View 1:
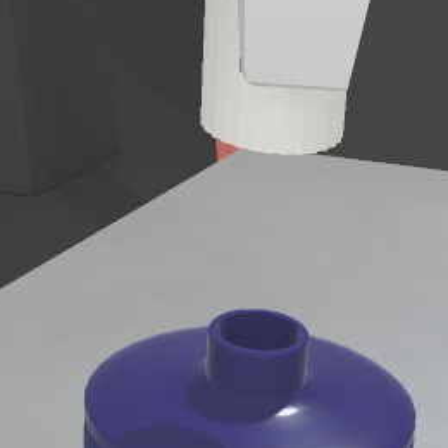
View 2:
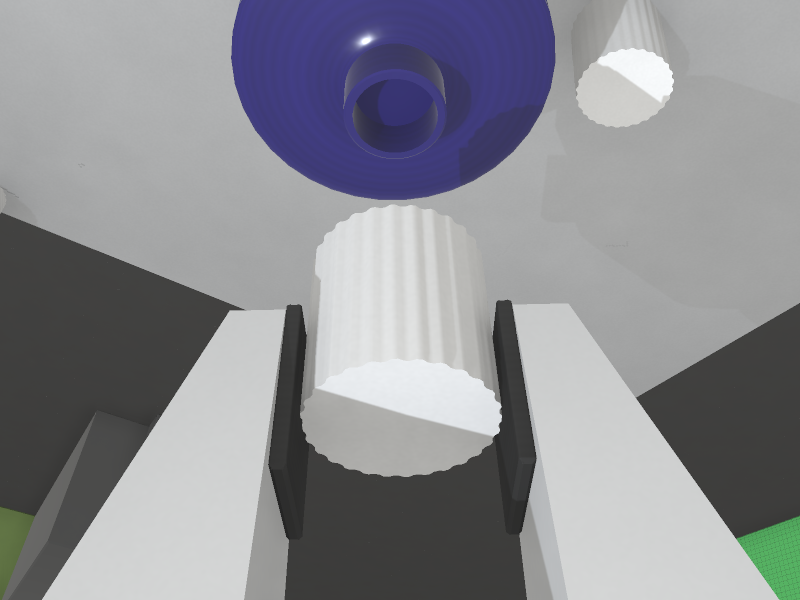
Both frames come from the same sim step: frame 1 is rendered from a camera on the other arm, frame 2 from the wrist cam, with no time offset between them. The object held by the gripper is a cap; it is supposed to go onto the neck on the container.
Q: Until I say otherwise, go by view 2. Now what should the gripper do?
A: It's lined up and straight, so slide it straight on.
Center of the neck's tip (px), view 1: [259, 330]
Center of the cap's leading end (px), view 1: [272, 127]
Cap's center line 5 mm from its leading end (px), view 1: [274, 100]
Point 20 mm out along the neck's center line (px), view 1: [266, 232]
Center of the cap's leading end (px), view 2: [398, 270]
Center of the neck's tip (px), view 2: [395, 117]
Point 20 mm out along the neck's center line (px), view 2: [396, 185]
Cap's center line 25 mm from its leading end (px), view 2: [401, 413]
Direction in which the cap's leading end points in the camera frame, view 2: [-0.02, -0.72, 0.70]
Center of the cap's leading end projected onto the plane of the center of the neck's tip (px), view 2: [394, 117]
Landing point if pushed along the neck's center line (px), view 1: [258, 330]
